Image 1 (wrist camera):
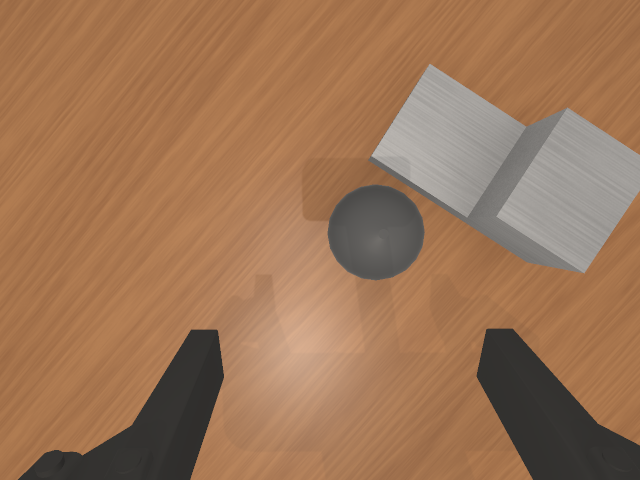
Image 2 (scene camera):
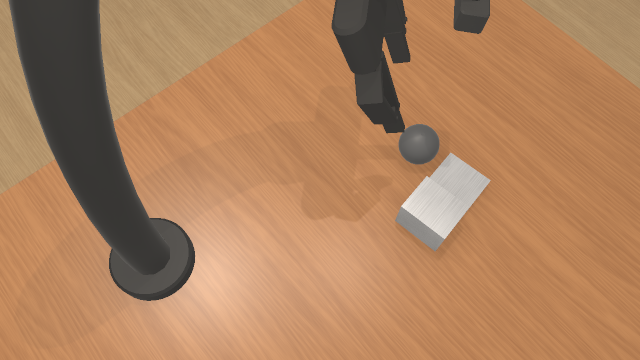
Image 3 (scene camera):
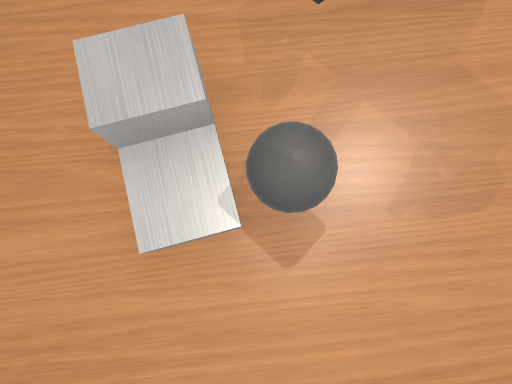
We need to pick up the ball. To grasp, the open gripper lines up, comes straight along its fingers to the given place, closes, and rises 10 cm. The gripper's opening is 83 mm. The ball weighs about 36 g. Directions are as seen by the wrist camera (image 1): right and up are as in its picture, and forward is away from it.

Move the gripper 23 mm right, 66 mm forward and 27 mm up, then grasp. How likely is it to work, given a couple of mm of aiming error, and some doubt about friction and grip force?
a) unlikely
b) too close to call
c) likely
b
